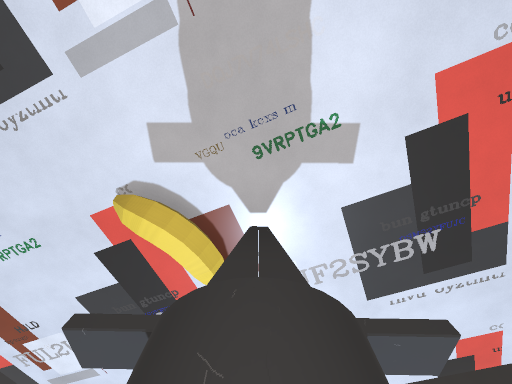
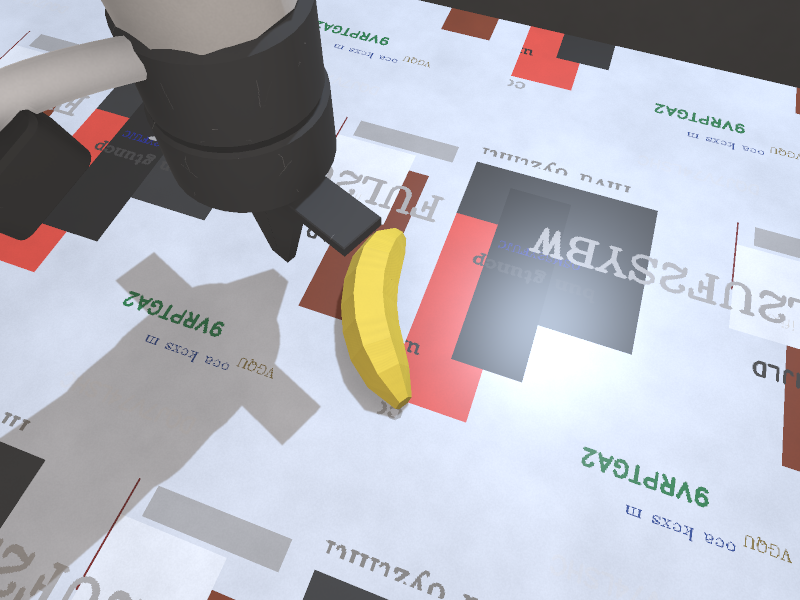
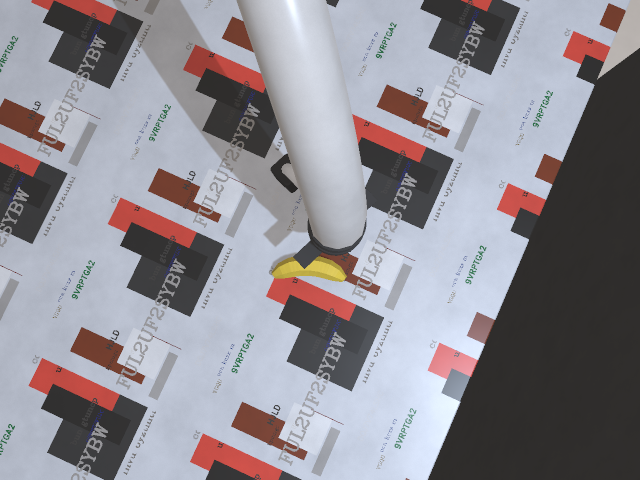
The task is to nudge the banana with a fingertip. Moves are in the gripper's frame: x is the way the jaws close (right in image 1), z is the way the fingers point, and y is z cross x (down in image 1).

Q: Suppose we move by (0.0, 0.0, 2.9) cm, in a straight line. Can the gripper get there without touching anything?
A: No
